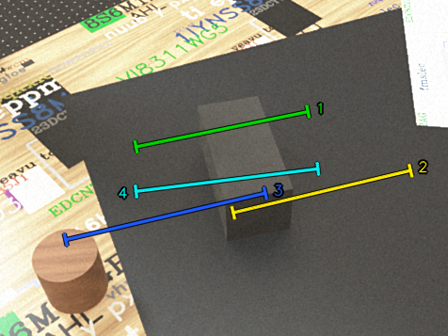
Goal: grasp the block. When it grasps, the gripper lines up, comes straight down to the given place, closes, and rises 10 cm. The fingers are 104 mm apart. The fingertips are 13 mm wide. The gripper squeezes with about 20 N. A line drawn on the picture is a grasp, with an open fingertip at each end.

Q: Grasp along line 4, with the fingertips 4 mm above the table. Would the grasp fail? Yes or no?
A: No
